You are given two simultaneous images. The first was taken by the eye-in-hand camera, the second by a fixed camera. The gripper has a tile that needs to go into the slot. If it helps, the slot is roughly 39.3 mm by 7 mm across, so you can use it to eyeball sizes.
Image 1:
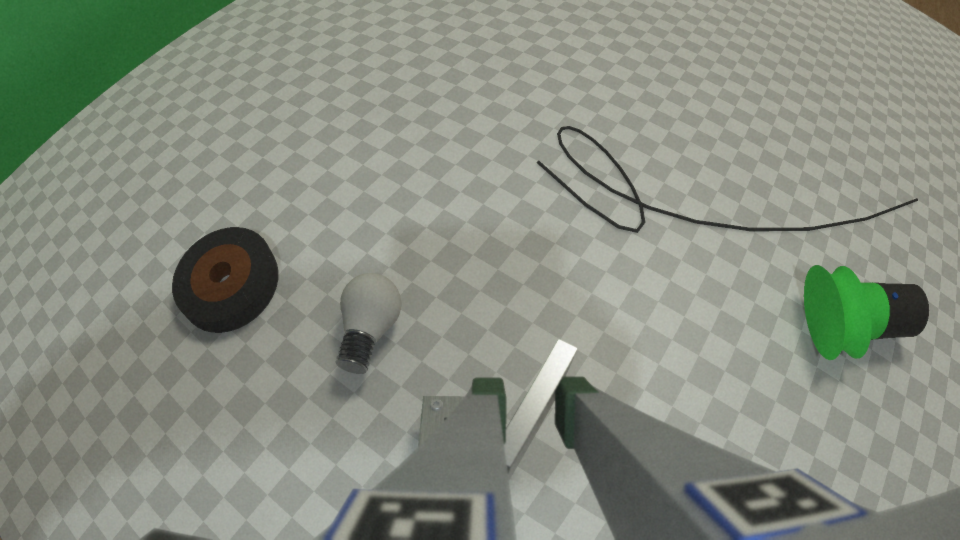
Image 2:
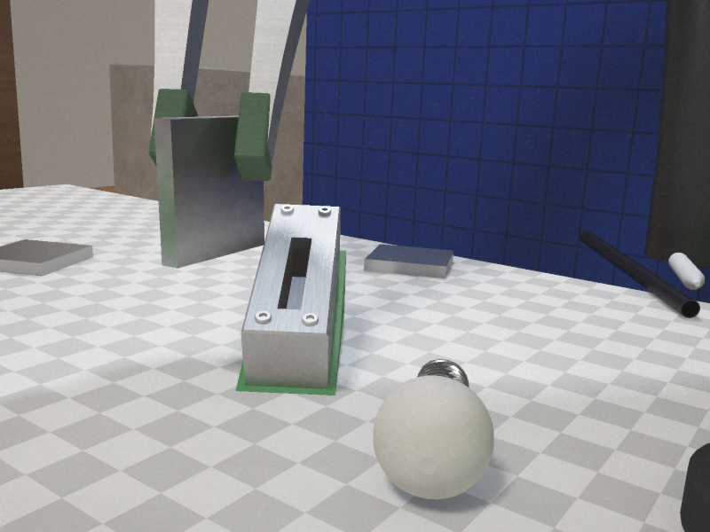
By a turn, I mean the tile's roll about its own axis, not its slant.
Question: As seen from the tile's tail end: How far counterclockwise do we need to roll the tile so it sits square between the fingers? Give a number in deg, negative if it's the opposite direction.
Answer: +30.3
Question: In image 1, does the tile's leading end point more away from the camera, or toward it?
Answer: Away
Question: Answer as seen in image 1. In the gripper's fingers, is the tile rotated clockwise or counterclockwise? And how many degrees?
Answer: Clockwise, 30.3°
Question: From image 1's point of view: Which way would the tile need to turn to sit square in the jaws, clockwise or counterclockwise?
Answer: Counterclockwise
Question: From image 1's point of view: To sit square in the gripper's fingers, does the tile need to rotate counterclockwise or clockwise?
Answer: Counterclockwise
